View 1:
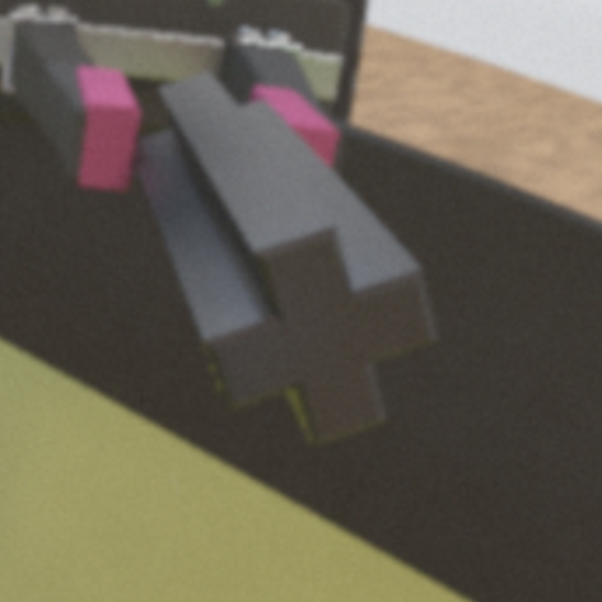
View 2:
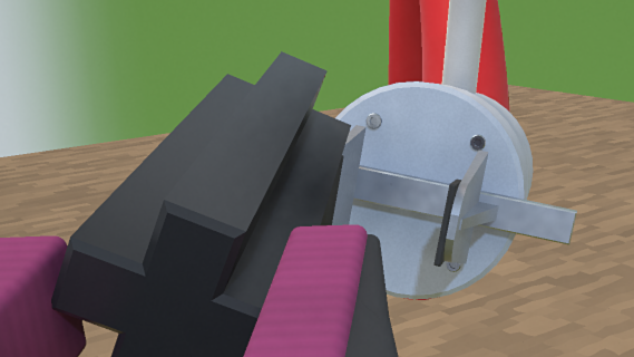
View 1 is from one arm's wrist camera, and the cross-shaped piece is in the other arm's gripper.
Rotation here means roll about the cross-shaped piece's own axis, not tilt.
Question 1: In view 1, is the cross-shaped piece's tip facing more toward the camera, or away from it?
Toward

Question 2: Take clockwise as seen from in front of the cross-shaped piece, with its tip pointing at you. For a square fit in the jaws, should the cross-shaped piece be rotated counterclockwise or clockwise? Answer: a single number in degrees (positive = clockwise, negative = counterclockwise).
+25

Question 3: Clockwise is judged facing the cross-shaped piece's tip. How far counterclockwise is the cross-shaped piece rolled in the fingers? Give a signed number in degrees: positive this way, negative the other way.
+25

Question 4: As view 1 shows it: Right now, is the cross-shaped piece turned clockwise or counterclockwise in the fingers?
Counterclockwise

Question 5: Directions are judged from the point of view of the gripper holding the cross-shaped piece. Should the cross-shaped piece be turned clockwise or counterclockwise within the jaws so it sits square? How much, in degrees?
Counterclockwise, 25 degrees
